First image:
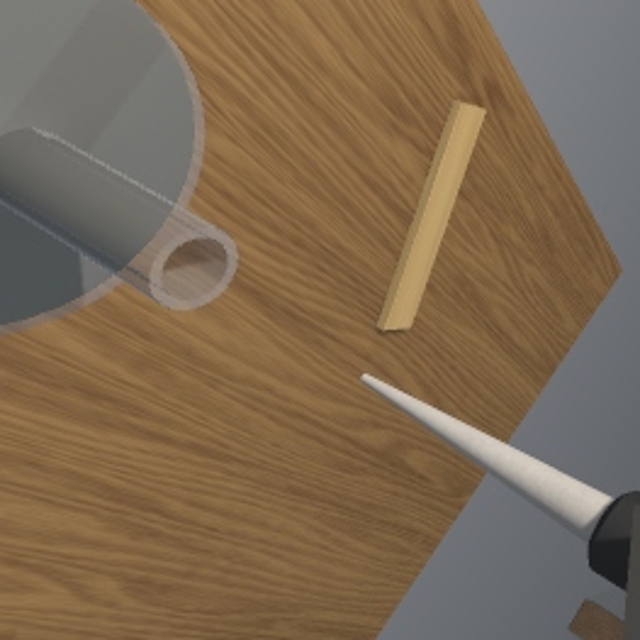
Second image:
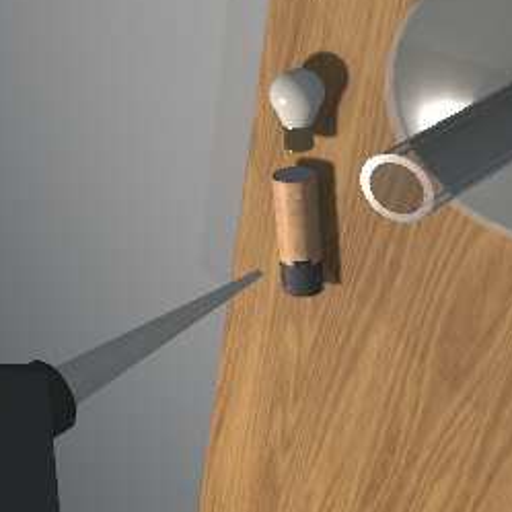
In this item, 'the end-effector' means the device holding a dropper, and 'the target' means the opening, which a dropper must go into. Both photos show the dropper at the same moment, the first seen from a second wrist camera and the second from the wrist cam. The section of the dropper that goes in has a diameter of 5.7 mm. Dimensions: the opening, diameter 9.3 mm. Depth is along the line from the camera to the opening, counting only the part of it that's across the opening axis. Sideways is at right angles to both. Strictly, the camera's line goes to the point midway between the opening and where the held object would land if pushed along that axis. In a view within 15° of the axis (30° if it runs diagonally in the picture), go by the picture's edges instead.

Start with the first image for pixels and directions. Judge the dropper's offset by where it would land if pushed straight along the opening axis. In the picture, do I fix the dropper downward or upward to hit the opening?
Fix it upward in the picture.
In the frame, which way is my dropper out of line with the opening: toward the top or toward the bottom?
bottom
